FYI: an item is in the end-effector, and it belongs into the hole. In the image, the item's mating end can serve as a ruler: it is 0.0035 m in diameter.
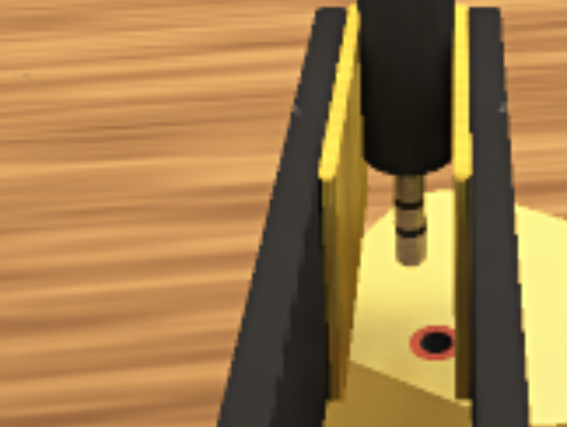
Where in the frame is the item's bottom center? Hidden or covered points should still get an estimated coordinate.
[411, 261]

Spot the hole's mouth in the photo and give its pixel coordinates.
[436, 342]

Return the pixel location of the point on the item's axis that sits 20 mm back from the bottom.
[408, 102]

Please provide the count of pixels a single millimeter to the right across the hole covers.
9.0

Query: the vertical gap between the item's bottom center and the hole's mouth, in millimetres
7

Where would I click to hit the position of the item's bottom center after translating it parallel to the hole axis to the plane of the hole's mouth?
[412, 316]

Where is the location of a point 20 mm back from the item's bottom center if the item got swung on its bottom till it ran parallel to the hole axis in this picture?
[407, 103]

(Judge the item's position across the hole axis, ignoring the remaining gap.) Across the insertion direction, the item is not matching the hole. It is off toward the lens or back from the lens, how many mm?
Back from the lens, 5 mm.
